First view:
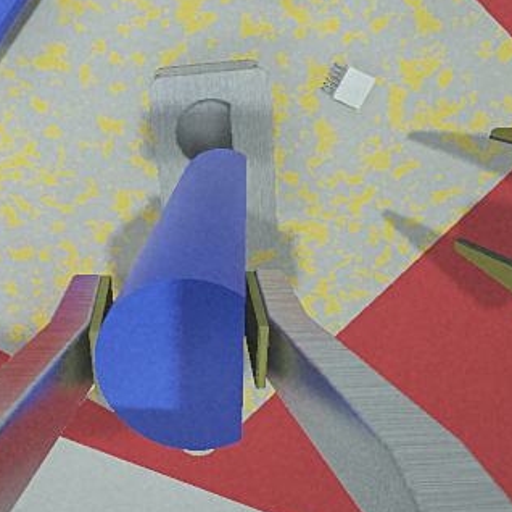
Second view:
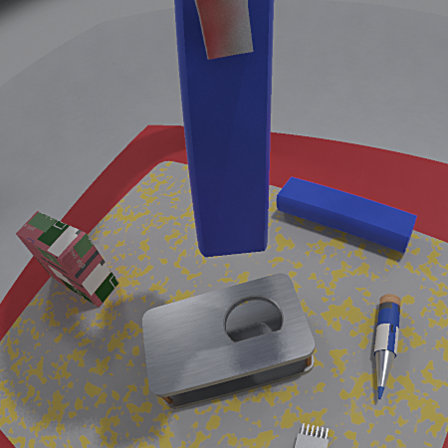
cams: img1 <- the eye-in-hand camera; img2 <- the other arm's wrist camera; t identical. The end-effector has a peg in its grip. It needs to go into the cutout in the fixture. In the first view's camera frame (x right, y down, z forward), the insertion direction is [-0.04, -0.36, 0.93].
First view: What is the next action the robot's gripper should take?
Swing the peg's tail end 6° right and 10° away from the camera, pivoting on its tip. Turn it 5° counterclockwise, as seen from its tail end. Then guide it straight in.
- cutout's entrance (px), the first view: (210, 134)
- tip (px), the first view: (221, 189)
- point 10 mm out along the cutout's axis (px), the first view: (212, 139)
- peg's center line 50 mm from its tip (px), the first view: (214, 227)
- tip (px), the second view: (232, 241)
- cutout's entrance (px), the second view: (253, 320)
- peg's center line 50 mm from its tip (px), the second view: (228, 158)
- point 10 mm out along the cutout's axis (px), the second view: (251, 313)
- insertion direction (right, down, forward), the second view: [0.10, 0.54, 0.83]
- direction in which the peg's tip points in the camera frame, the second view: [-0.02, 0.68, 0.74]
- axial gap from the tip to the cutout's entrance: 84.5 mm
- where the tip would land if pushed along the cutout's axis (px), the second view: (252, 318)
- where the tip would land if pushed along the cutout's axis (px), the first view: (208, 134)
